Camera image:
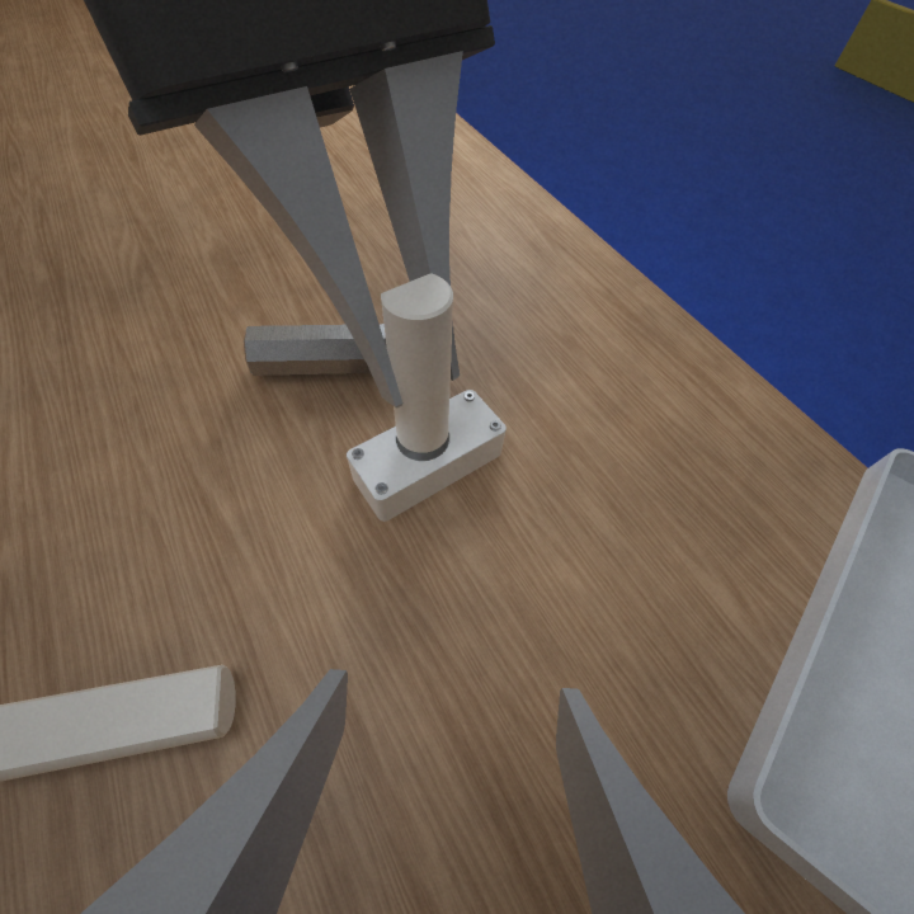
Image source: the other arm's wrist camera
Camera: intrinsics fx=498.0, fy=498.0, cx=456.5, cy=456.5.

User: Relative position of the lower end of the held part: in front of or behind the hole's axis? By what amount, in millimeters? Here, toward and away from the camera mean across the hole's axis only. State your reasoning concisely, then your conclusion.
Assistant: Bottom at (422, 432), hole at (422, 437)
Gap along the axis ≈ 5.2 mm
Pushed straight in, it lands at (422, 437)
Its miss has a component of 0.0 px away from the viewer
Scale that way ≈ 1.52 px/mm
Offset = 0.0 / 1.52 = 0.0 mm
Final answer: 0.0 mm

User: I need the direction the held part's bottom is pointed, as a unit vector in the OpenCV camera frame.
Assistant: [-0.04, 0.54, 0.84]

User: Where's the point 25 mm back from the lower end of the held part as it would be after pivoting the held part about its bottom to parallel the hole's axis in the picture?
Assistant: (421, 402)

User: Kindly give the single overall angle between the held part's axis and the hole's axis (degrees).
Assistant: 0
